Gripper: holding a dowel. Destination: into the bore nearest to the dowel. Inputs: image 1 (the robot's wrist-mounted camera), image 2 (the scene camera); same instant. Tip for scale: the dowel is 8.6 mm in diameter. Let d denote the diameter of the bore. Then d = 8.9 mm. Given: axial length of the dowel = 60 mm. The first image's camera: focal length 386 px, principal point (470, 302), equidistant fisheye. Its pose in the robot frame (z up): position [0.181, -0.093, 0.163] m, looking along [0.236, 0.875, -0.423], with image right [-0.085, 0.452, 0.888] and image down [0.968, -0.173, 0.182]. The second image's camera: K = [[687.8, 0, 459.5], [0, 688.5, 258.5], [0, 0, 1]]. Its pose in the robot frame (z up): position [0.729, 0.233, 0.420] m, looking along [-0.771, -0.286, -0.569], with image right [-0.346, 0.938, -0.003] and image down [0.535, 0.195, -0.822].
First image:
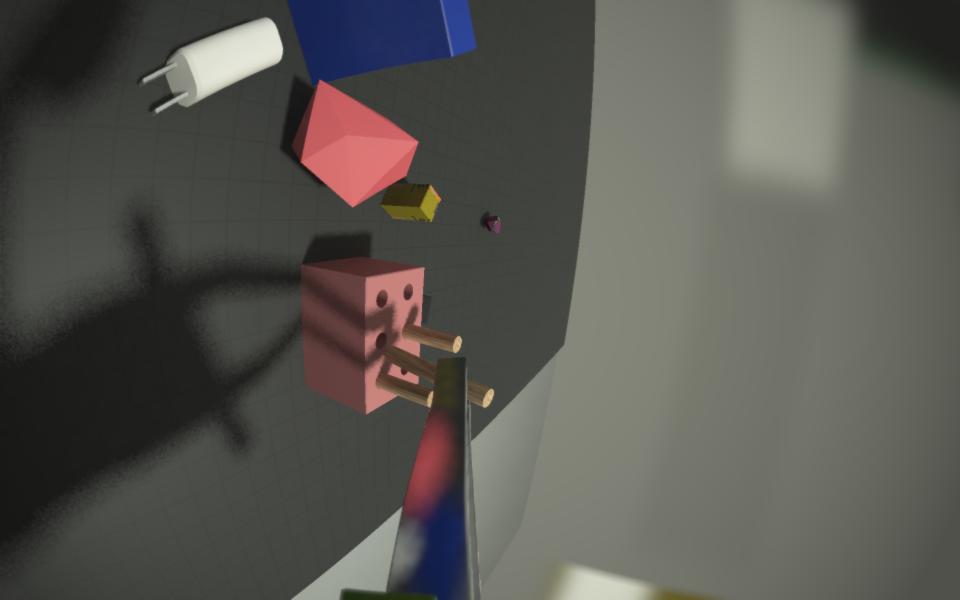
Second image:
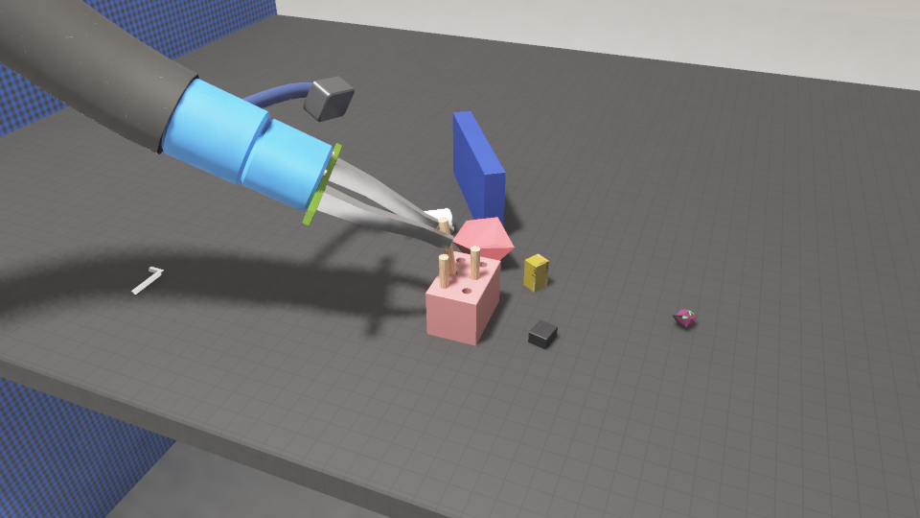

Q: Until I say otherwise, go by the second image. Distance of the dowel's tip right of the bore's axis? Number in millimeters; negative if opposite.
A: 0
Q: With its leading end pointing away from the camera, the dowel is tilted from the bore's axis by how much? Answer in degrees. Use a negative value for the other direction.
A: 1
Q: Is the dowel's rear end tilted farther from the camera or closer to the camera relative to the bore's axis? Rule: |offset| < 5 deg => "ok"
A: ok
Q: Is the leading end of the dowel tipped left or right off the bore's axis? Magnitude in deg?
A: right, 7 deg
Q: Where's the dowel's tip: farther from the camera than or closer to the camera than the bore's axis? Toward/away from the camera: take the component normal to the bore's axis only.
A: closer
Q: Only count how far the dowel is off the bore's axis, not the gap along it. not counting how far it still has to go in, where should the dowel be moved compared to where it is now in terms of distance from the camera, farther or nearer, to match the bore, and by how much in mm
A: farther, 6 mm
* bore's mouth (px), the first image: (381, 341)
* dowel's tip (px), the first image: (387, 351)
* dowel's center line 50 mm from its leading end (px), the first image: (469, 389)
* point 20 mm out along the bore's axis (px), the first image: (414, 351)
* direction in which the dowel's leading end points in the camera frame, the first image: [-0.82, -0.26, 0.50]
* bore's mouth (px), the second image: (452, 272)
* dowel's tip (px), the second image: (452, 274)
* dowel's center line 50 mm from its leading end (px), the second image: (444, 228)
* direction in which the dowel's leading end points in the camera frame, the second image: [0.13, 0.80, 0.58]
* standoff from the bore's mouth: 2 mm
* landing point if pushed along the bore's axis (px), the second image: (452, 276)
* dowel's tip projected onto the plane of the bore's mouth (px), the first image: (383, 350)
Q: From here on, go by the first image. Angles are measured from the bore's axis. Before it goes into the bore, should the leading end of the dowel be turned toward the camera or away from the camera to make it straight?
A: toward
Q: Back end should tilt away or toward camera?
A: away
